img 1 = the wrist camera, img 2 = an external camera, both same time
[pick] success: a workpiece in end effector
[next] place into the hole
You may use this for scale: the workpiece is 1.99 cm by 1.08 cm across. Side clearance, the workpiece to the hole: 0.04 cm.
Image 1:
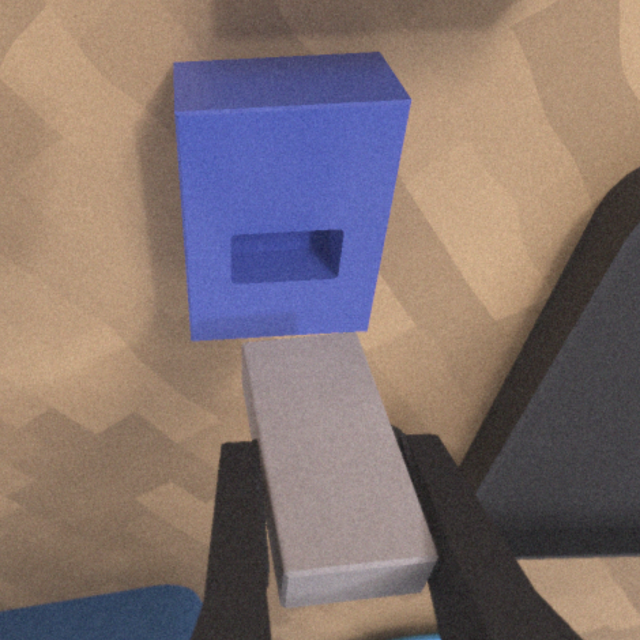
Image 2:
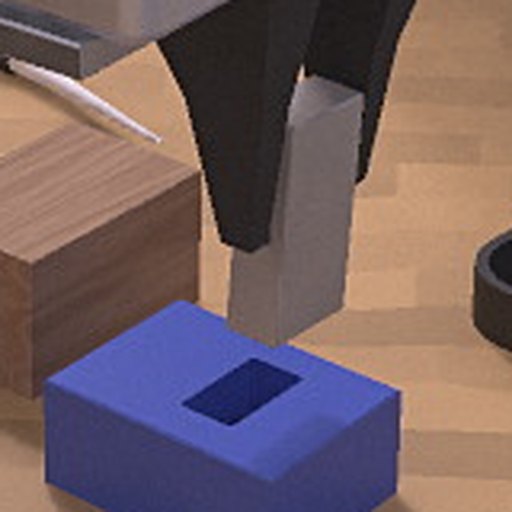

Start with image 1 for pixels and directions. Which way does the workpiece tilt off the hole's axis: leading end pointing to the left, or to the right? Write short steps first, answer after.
Leading end at (297, 356)
30 mm back along its center line: (338, 510)
If it were straight, that would be at (328, 508)
The difference has a component of 8.2 px to the right
At about 7.11 px/mm, that's 8.2 / 7.11 = 1.2 mm
Its back end leans asin(1.2 / 30) = 2° that way, so its leading end points to the left
Answer: left
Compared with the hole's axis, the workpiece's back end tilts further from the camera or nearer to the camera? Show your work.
If it were straight, the workpiece would be seen about 47° from end-on
It's seen about 49° from end-on
Its back end leans 49 - 47 = 2° further from the camera, so its leading end points nearer to the camera
Answer: further
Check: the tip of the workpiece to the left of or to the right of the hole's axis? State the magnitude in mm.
left, 1.8 mm
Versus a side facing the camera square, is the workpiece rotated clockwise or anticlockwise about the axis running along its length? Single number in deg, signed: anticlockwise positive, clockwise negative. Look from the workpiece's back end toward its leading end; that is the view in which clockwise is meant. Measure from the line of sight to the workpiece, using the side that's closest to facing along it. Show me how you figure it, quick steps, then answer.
Across its leading end, its midline runs from (244, 361) to (349, 351)
Square to the camera, that would run from (245, 369) to (349, 342)
So it's rolled about 13° clockwise
Answer: -13
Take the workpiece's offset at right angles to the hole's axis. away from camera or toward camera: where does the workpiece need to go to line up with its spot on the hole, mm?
toward camera, 8.4 mm
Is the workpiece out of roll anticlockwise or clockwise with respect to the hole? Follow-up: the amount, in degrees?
anticlockwise, 1°
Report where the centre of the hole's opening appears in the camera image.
(286, 257)
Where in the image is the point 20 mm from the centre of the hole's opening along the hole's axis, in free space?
(302, 331)
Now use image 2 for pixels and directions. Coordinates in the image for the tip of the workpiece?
(284, 319)
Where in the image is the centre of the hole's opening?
(242, 391)
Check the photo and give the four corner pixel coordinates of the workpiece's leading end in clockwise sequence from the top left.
(228, 329), (294, 290), (340, 310), (274, 349)
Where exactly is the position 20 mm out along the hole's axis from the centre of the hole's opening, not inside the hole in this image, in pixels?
(245, 289)
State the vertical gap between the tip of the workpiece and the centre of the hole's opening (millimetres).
17.3 mm
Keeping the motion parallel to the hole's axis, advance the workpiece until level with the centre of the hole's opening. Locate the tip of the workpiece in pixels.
(282, 408)
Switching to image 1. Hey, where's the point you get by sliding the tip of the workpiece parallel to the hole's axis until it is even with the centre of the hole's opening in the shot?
(283, 292)
